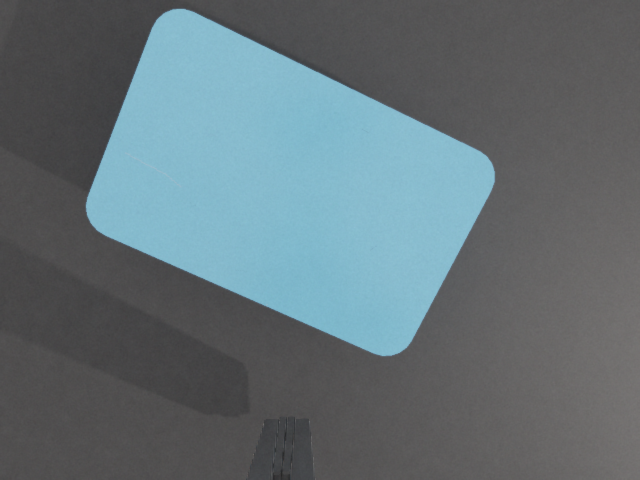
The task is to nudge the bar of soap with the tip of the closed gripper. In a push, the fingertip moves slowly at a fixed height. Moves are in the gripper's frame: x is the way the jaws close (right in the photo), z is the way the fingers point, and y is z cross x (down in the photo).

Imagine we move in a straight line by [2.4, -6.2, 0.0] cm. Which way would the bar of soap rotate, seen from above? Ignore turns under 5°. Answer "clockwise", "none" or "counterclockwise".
counterclockwise
